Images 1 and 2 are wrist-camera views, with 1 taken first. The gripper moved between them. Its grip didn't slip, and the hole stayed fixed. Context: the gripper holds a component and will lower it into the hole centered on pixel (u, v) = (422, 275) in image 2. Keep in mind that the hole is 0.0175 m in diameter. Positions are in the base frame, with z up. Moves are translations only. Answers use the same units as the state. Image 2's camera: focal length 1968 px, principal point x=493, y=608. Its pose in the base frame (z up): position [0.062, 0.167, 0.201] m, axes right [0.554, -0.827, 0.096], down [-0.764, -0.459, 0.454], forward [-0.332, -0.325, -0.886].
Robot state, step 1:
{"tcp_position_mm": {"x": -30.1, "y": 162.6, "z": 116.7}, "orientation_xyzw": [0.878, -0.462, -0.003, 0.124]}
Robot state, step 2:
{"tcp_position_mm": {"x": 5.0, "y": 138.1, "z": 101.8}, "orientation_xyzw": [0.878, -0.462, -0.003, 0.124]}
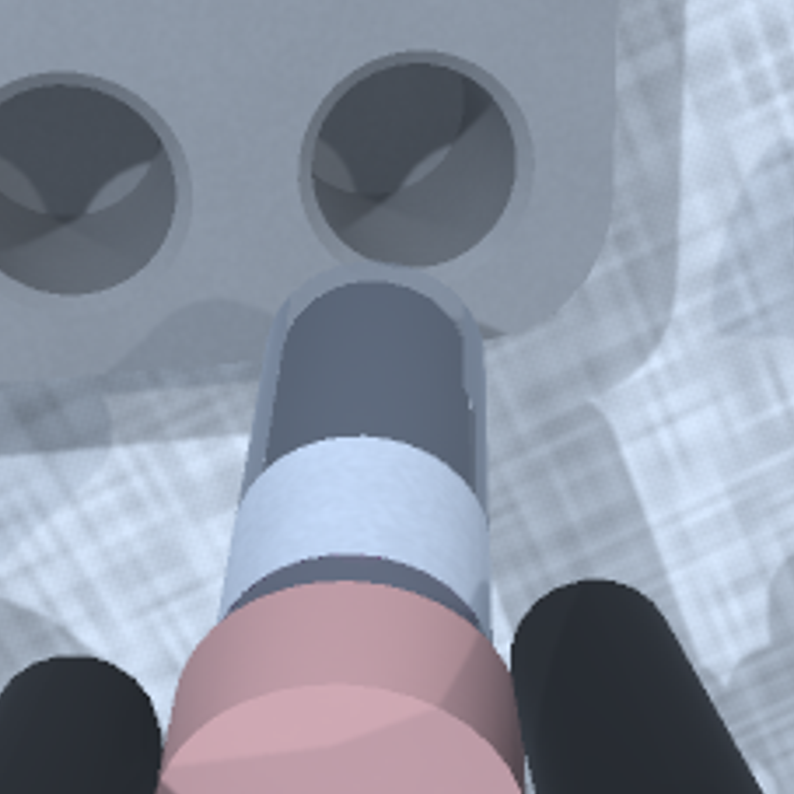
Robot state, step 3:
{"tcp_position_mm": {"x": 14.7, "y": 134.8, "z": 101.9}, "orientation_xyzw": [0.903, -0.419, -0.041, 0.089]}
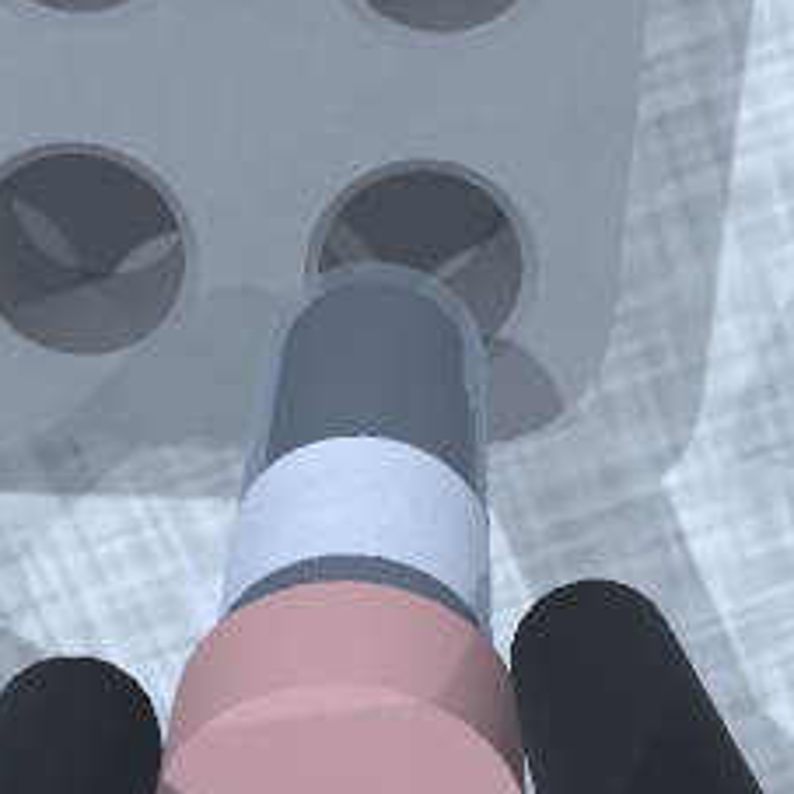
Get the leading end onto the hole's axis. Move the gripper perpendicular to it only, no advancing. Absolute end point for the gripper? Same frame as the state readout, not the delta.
{"x": 17.6, "y": 131.0, "z": 101.9}
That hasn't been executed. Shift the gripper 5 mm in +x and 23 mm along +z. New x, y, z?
{"x": 19.7, "y": 134.8, "z": 124.9}
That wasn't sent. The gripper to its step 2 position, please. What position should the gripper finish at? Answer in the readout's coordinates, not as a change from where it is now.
{"x": 5.0, "y": 138.1, "z": 101.8}
